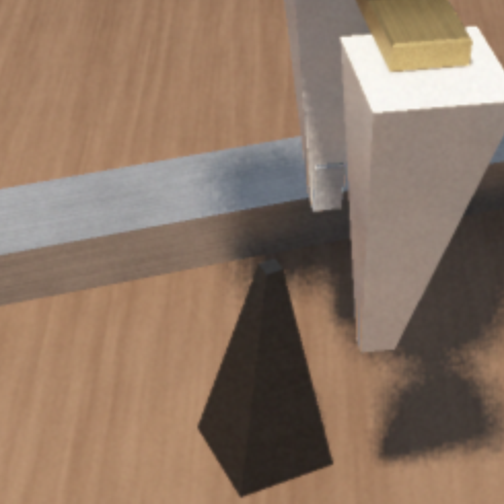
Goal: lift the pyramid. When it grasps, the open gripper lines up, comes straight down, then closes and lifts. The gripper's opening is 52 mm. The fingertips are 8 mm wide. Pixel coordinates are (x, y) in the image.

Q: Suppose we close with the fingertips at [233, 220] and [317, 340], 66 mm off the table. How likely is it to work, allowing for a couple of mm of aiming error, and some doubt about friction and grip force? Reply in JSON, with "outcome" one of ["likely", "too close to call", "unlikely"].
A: {"outcome": "too close to call"}
